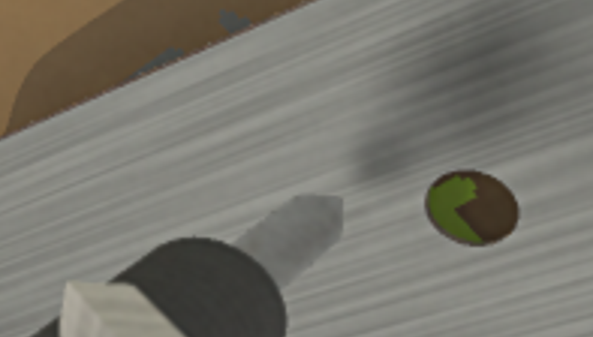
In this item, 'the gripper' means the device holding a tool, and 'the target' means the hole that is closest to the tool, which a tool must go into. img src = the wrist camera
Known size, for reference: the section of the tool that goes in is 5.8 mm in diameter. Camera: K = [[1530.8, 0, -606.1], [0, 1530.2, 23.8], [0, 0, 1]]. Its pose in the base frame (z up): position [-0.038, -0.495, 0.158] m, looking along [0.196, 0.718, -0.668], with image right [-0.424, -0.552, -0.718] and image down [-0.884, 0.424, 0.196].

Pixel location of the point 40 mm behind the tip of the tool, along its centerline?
[194, 317]

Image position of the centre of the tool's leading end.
[338, 200]

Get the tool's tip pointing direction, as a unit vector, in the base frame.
[-0.02, 0.00, -1.00]

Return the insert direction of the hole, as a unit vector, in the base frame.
[0.00, 0.00, -1.00]

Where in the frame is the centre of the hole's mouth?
[471, 208]

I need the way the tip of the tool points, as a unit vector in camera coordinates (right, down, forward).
[0.72, -0.18, 0.67]

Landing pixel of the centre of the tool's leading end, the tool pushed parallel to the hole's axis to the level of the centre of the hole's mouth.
[349, 190]

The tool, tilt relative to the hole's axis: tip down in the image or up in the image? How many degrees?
Down, 1°

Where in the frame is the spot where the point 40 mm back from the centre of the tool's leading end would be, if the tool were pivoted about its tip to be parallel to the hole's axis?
[197, 325]

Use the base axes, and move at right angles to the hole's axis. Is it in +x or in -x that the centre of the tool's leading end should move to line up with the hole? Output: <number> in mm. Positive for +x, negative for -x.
-6
